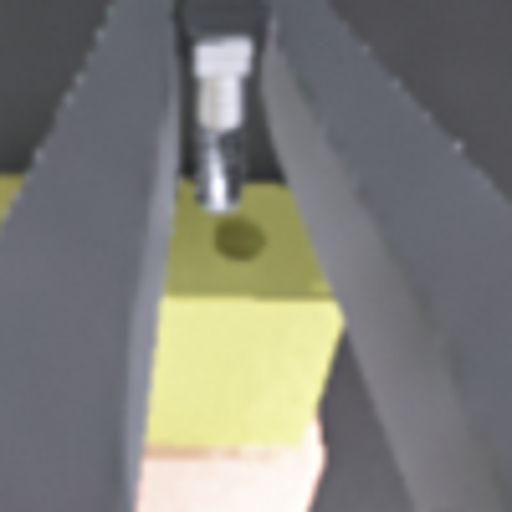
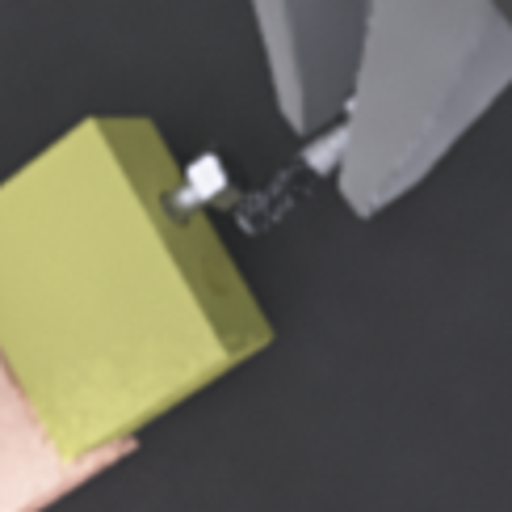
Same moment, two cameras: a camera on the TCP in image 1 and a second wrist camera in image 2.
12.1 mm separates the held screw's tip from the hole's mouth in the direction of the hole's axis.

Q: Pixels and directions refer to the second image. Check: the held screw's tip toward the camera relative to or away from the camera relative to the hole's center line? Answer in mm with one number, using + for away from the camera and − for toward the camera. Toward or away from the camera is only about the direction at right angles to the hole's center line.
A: -1.6
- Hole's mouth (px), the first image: [238, 238]
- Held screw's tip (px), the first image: [218, 195]
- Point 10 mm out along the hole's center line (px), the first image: [248, 191]
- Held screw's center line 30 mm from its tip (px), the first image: [221, 23]
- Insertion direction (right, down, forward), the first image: [-0.09, 0.69, 0.72]
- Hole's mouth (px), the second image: [213, 278]
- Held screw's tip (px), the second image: [248, 221]
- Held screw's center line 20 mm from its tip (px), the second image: [334, 146]
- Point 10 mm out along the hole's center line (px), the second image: [257, 248]
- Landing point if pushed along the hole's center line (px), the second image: [195, 258]
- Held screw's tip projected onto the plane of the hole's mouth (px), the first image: [207, 252]
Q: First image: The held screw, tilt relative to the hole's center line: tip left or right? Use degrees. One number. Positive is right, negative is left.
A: 6
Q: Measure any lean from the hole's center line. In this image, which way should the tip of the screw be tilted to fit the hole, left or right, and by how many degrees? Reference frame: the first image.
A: Left, 6 degrees
